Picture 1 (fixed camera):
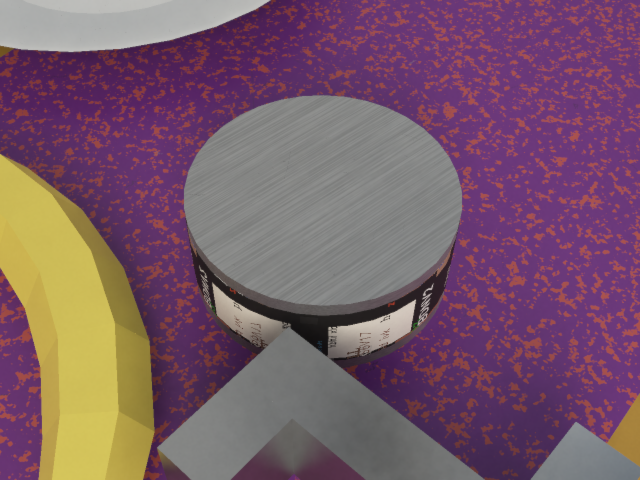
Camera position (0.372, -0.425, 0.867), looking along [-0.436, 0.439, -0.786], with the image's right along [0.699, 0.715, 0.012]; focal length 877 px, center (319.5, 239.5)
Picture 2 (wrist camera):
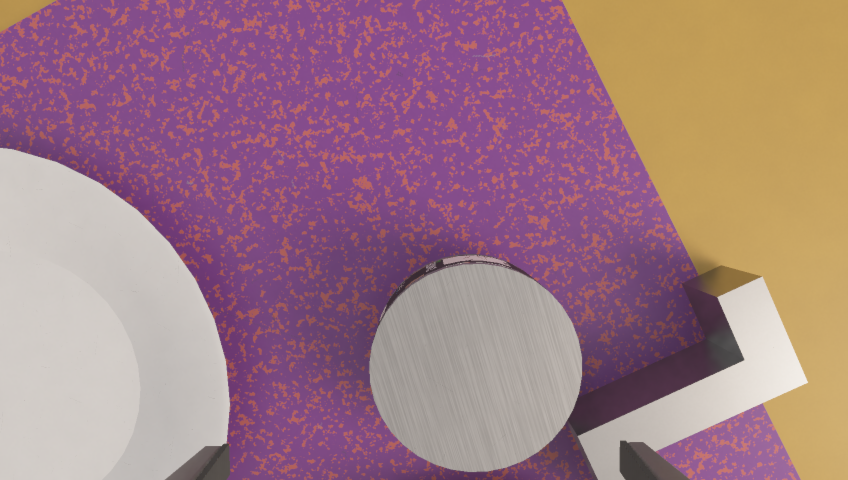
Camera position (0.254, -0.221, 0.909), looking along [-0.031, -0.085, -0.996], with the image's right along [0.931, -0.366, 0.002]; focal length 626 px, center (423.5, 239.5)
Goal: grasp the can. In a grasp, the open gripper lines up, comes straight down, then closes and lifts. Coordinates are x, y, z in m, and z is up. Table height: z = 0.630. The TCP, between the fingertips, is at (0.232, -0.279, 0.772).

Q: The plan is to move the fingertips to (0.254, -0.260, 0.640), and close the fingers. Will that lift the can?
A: No.

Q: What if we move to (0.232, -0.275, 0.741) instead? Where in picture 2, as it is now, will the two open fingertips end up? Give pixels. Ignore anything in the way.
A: (257, 396) and (576, 393)

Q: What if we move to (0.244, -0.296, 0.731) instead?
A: (332, 435) and (631, 432)
